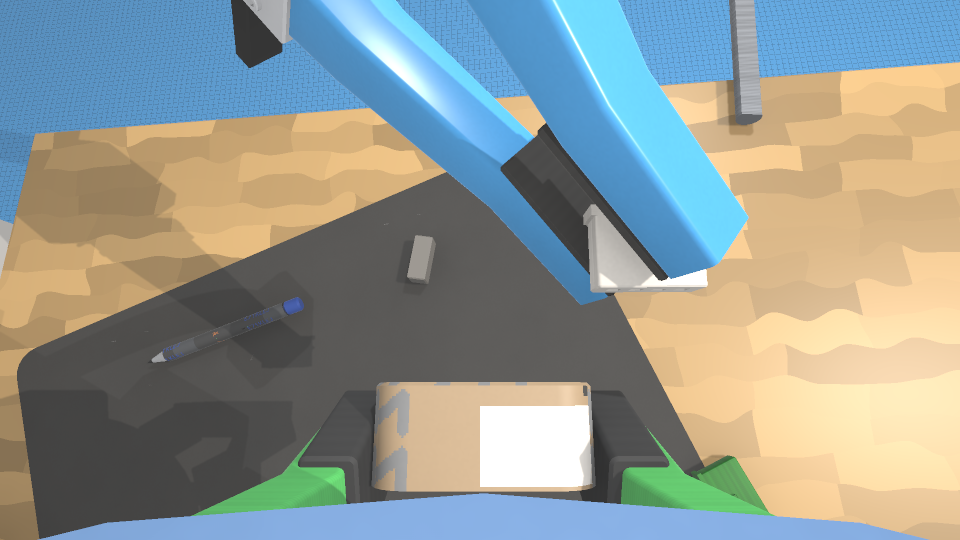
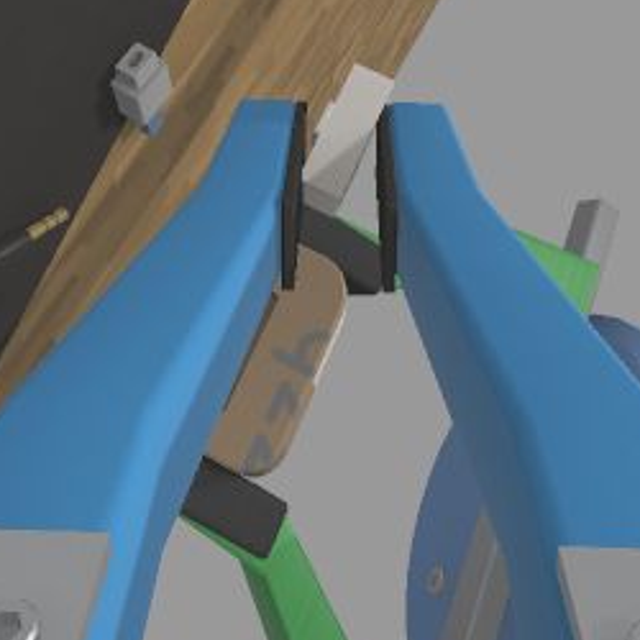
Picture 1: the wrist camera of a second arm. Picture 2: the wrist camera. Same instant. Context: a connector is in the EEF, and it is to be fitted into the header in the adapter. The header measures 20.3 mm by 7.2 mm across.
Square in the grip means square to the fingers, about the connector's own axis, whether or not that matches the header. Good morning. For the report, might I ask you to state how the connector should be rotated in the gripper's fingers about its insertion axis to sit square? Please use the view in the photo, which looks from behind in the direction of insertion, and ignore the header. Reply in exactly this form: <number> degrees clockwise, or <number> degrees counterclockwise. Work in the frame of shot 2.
24 degrees counterclockwise

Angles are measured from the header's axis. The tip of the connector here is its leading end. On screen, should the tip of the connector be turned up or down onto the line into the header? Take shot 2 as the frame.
down

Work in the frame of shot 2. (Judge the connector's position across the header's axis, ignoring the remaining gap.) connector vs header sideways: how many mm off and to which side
18 mm, right

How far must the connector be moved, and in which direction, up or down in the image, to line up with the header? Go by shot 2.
27 mm down

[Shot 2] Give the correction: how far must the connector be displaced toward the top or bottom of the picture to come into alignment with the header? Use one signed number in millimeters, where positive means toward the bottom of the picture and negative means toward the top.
+27 mm

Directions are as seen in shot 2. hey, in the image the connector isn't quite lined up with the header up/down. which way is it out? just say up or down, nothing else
up

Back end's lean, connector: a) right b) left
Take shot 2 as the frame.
a

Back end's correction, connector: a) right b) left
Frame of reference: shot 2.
b
